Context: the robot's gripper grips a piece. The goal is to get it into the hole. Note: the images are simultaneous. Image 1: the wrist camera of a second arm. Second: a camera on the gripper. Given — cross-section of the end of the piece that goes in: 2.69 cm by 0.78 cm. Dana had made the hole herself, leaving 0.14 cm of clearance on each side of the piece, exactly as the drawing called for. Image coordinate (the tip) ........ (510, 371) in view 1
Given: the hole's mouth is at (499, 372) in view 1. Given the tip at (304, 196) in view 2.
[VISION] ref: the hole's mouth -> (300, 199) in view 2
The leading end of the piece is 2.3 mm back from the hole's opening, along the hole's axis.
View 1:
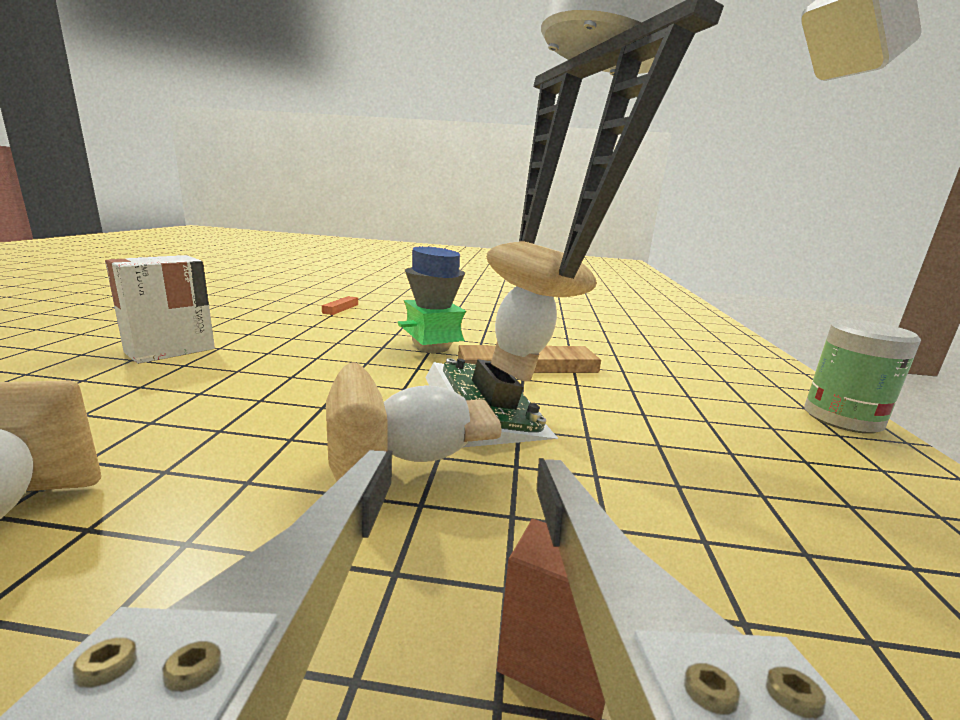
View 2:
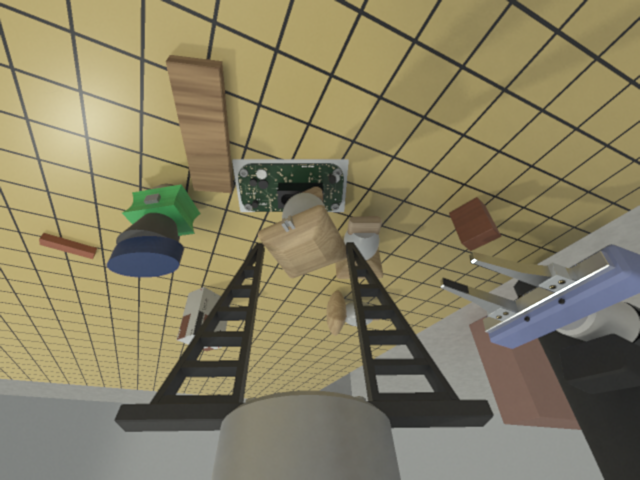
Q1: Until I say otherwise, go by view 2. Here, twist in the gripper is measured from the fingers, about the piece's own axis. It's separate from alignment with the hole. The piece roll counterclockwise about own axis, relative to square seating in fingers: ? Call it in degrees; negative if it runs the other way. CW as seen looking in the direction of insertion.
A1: 27.3

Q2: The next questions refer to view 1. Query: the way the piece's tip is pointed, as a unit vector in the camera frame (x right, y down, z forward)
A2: [-0.26, 0.92, 0.28]

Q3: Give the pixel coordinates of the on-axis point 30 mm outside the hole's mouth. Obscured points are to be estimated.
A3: (515, 318)

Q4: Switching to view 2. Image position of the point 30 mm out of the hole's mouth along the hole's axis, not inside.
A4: (300, 223)

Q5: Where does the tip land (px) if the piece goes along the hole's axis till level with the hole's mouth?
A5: (304, 194)

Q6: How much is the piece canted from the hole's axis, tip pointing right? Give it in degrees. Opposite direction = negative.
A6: 0.0

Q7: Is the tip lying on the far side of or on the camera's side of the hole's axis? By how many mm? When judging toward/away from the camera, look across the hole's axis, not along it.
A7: 4.4 mm to the camera's side

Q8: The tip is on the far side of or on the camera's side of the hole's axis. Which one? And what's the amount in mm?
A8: 4.4 mm to the camera's side

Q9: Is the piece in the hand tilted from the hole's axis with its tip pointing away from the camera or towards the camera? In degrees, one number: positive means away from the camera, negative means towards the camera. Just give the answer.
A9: 0.0

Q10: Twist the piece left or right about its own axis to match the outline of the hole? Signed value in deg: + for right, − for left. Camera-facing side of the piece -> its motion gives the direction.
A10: 27.3

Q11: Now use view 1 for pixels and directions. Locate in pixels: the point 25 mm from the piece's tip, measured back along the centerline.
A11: (524, 326)

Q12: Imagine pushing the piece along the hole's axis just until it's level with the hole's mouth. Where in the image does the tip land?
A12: (509, 375)

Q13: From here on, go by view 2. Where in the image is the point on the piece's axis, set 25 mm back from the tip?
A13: (304, 215)
